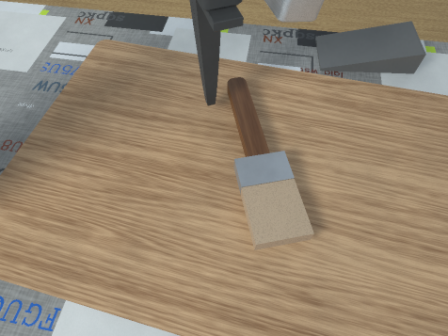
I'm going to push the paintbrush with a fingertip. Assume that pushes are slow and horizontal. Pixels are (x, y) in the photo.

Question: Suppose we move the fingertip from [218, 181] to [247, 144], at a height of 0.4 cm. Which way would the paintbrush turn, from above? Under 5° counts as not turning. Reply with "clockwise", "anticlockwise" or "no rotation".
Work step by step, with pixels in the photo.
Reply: In the photo, it goes mostly up.
The center of mass is at [259, 162].
The push's line passes left of the center of mass.
Pushing up, left of the center of mass, turns it clockwise.
Answer: clockwise
